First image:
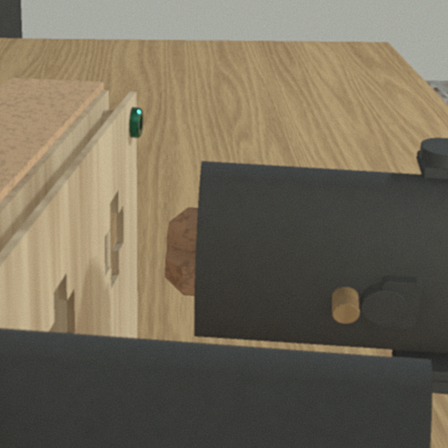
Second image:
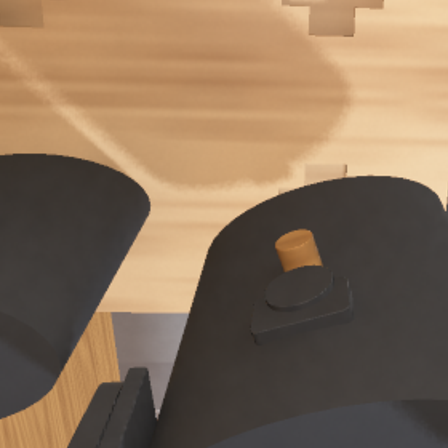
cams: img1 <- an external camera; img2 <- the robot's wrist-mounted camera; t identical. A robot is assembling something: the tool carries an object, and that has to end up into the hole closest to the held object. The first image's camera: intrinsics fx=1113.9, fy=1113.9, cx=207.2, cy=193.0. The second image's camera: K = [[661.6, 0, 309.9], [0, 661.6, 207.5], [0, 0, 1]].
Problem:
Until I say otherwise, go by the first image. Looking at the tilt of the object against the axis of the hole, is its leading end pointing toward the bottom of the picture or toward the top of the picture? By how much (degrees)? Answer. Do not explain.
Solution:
0 degrees

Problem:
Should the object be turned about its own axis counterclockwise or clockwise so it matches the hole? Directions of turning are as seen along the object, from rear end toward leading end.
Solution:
clockwise

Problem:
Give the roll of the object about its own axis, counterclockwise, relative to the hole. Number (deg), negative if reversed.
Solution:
19

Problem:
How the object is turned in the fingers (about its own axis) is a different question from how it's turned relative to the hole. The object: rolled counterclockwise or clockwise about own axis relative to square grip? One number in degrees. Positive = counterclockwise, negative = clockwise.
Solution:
15

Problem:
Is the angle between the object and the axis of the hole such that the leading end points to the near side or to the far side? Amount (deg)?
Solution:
5 degrees to the near side

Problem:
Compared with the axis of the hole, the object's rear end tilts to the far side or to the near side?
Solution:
far side
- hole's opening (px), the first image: (114, 239)
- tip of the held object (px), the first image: (167, 250)
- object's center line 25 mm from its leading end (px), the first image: (288, 258)
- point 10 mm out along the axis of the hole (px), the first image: (162, 242)
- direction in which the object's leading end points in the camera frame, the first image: [-1.00, -0.06, 0.03]
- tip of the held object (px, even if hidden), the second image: (322, 221)
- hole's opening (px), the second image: (324, 208)
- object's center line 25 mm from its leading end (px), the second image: (324, 290)
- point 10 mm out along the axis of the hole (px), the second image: (327, 225)
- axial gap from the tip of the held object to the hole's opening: 11.4 mm
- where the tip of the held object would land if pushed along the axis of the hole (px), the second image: (319, 201)
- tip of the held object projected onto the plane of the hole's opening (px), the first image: (113, 247)
